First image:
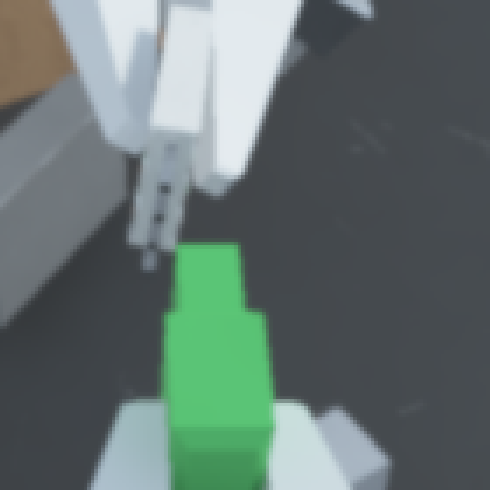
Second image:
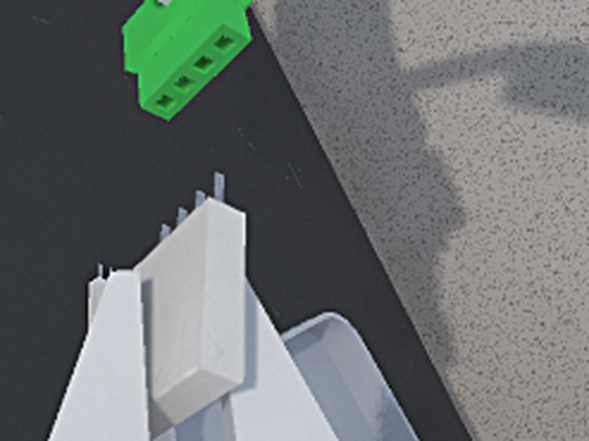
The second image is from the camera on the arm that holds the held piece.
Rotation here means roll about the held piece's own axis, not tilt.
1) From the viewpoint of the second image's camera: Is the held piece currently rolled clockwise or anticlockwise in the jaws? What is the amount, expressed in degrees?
28.5° clockwise
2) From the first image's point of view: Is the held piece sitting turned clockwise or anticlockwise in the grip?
anticlockwise
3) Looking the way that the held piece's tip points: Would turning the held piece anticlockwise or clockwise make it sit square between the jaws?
anticlockwise
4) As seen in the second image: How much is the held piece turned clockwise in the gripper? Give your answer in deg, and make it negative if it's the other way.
28.5
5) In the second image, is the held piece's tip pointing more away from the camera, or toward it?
away
